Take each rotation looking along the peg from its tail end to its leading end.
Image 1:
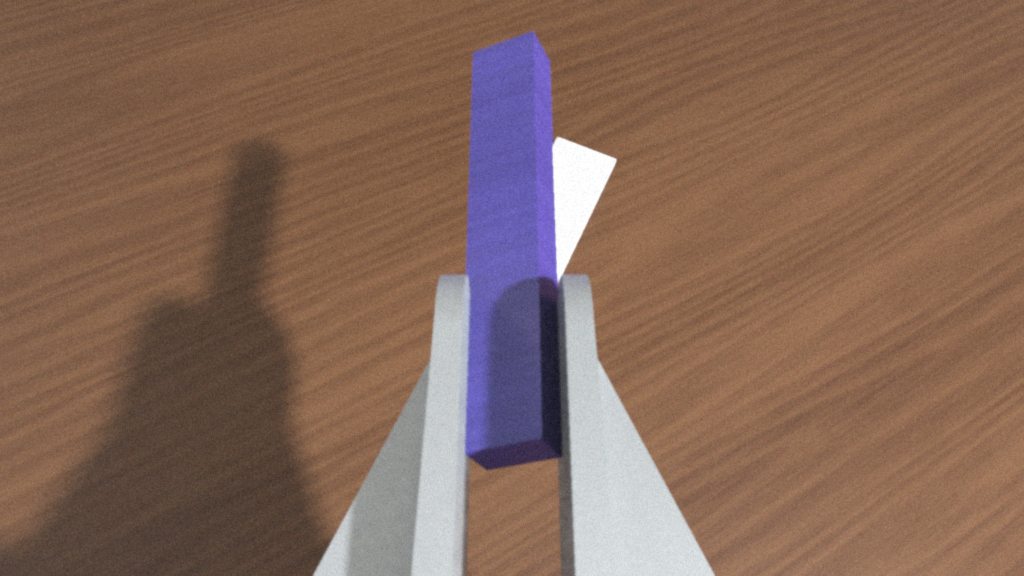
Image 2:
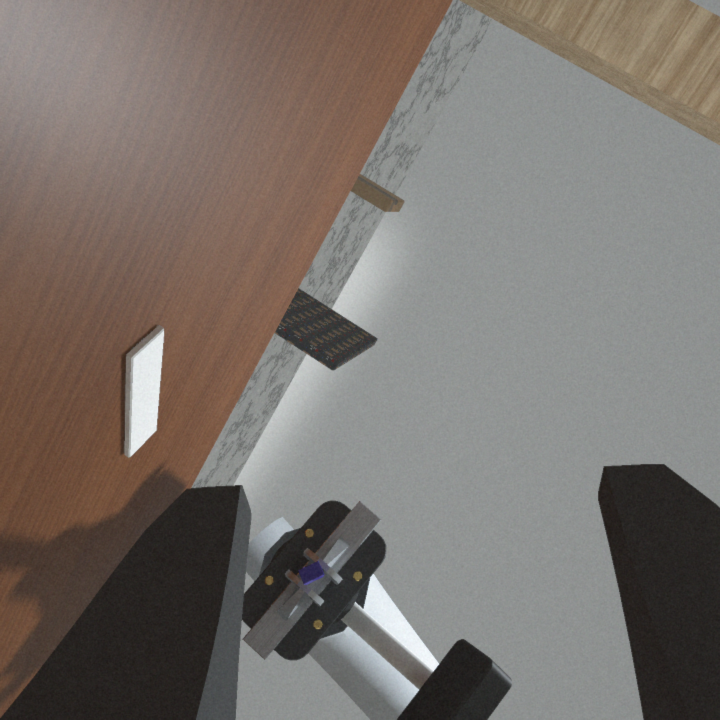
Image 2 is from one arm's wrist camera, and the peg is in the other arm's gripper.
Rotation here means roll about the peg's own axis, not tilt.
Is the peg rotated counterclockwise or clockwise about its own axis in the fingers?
counterclockwise

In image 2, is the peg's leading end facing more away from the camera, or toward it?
toward
